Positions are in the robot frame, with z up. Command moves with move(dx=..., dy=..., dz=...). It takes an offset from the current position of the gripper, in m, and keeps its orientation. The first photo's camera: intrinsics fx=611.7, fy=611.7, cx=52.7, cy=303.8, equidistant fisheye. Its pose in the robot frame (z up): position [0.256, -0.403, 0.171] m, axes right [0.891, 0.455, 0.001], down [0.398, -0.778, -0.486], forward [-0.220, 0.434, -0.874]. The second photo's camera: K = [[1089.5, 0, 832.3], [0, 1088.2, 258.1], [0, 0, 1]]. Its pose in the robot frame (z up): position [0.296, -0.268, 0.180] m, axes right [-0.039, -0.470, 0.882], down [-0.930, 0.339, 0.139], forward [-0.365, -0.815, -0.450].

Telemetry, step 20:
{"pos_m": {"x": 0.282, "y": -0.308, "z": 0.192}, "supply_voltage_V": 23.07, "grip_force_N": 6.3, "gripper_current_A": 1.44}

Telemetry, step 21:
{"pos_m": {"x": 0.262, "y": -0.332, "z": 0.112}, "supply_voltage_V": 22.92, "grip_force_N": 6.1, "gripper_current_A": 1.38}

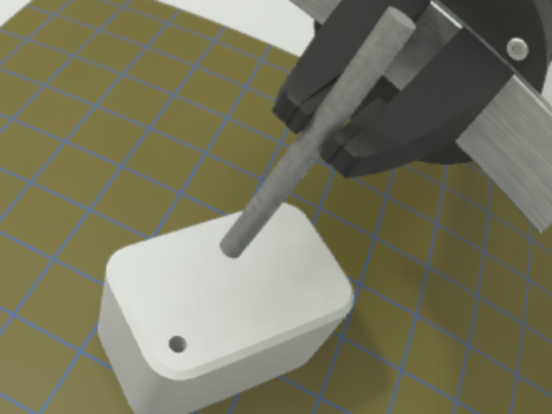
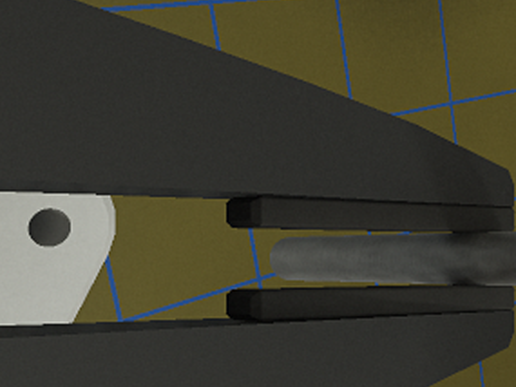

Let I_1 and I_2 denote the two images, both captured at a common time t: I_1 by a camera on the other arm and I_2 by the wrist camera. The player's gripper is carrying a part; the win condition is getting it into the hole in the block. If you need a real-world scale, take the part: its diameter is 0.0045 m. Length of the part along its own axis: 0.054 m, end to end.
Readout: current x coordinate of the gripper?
0.262
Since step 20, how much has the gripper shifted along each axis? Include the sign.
{"x": -0.020, "y": -0.024, "z": -0.080}
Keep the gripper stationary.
move(dx=0.000, dy=0.000, dz=0.000)
